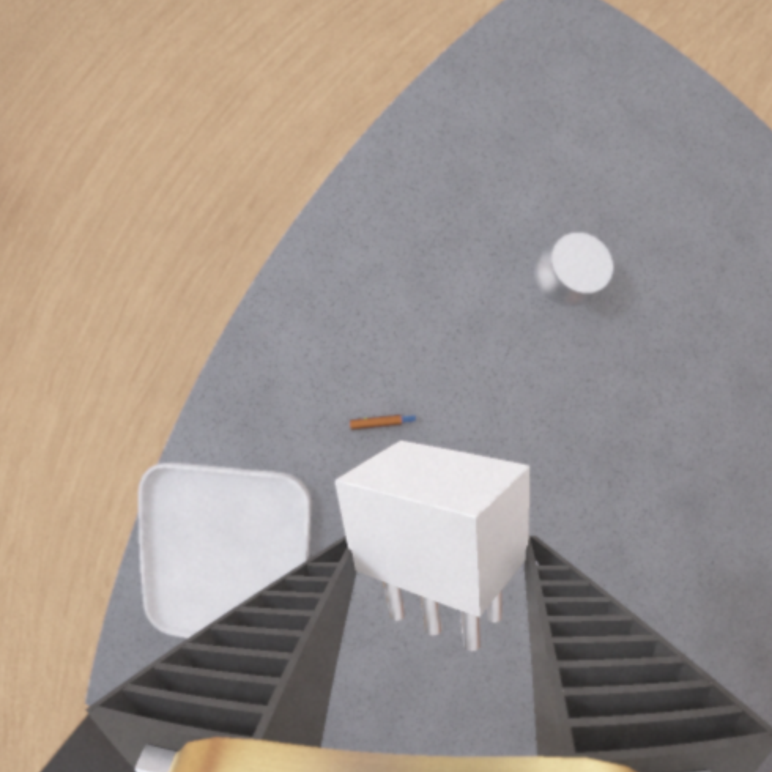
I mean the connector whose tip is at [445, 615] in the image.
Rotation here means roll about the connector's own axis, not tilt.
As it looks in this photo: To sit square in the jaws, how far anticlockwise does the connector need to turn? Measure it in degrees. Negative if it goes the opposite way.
29
